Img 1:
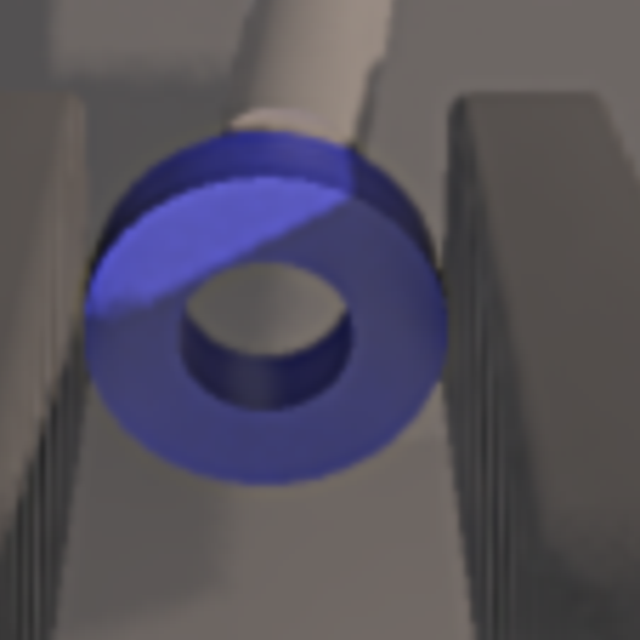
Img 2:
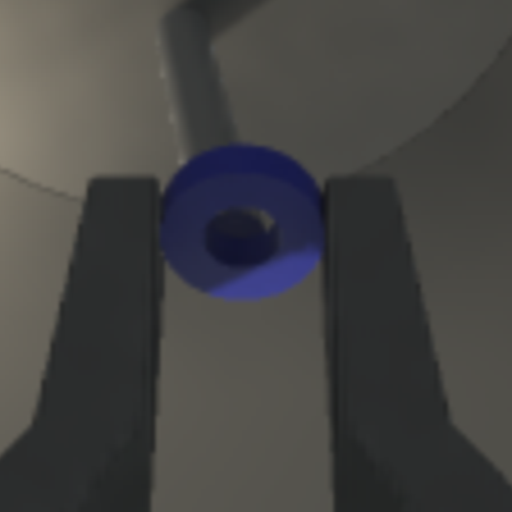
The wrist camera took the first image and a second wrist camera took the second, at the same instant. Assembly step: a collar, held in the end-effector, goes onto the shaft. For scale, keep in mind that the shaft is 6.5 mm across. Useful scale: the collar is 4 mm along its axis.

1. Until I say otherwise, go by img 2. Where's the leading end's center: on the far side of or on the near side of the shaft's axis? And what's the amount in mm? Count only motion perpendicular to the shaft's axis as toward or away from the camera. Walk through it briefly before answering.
Img 2: leading end at (242,207), shaft at (233,241)
Img 1: leading end at (265,283), shaft at (286,171)
Let g be the gap along the axis, d the offset away from img 2's camera, and s the offset to the right in img 2
s ≈ 1.6 mm
In img 2 it looks -2.8 mm out along the axis: 0.51 g + 0.86 d - 0.01 s = -2.8
In img 1 it looks 4.7 mm out along the axis: 0.61 g - 0.74 d + 0.29 s = 4.7
Solving: g = 1.8 mm, d = -4.3 mm
Final answer: Near side, 4.3 mm
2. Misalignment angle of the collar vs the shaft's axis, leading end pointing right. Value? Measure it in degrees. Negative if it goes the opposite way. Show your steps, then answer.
Leading end at (242,207)
10 mm back along its center line: (242,280)
If it were straight, that would be at (257,263)
The difference has a component of 18.7 px left
At about 11.72 px/mm, that's 18.7 / 11.72 = 1.6 mm
Its tail end leans asin(1.6 / 10) = 9° that way, so its leading end points right
Final answer: 9
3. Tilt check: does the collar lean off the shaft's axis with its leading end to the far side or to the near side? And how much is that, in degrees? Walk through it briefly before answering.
Leading end at (242,207)
10 mm back along its center line: (242,280)
If it were straight, that would be at (257,263)
The difference has a component of 13.6 px to the far side
At about 9.99 px/mm, that's 13.6 / 9.99 = 1.4 mm
Its tail end leans asin(1.4 / 10) = 8° that way, so its leading end points to the near side
Final answer: Near side, 8°
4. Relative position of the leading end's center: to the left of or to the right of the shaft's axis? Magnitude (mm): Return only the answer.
Right, 1.6 mm
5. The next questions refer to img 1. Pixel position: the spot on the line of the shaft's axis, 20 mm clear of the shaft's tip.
(212,521)
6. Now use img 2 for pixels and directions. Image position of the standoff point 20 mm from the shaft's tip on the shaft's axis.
(263,363)
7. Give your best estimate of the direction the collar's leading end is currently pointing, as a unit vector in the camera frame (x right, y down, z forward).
[0.00, -0.57, 0.82]
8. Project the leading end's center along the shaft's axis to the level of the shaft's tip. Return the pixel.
(239,197)
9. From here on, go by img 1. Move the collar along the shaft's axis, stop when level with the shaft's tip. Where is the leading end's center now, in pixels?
(271,256)
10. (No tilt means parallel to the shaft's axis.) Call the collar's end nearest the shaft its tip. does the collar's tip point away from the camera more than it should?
yes
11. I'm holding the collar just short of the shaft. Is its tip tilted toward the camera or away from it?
Away from the camera.
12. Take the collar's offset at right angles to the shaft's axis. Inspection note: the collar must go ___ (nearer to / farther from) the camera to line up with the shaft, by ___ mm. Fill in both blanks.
Nearer to, 4.6 mm
